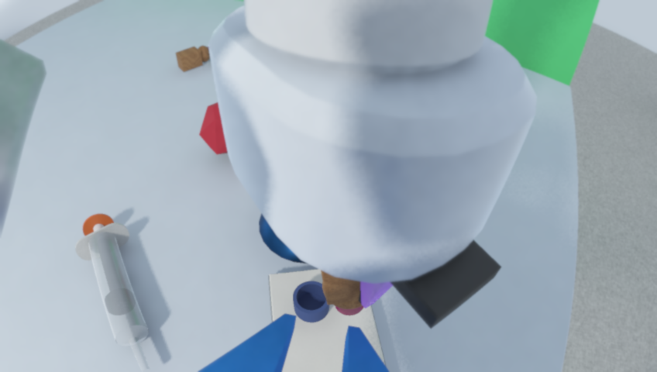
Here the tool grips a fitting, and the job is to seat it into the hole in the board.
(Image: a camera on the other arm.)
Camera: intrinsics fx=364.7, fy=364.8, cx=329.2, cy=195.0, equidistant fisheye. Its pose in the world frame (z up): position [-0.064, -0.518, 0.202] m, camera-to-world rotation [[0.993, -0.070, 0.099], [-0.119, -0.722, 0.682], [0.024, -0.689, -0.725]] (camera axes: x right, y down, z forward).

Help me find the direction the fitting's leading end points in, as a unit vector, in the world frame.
[0.10, 0.02, -0.99]
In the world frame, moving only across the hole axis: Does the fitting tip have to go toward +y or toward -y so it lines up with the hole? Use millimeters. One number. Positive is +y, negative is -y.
14.4
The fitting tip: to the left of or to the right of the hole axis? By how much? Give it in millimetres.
18.5 mm right
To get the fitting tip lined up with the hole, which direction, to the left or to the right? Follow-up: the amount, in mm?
18.5 mm left
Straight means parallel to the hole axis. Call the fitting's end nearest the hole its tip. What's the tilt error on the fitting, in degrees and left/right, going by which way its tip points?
5° right
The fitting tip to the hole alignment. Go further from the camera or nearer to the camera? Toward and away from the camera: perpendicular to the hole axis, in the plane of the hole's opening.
Further
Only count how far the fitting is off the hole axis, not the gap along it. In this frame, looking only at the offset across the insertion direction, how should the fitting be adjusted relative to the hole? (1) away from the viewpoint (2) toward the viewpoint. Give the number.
1
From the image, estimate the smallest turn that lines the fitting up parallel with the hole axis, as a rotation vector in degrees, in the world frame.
[-1, 6, 0]
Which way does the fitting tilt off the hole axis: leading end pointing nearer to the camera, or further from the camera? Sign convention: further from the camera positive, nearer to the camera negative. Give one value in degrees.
2
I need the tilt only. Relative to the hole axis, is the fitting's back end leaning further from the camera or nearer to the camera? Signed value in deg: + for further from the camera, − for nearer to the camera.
-2
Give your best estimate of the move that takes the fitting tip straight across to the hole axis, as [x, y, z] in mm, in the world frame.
[-16.4, 14.4, 0.0]
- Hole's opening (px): (311,296)
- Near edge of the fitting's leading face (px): (349,315)
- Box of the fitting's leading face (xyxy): [335, 289, 364, 315]
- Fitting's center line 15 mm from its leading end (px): (348,287)
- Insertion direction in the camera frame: [-0.02, 0.69, 0.72]
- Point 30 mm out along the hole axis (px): (310,265)
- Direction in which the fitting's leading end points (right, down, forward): [0.07, 0.67, 0.74]
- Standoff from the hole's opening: 18.8 mm
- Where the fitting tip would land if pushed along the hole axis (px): (347,318)
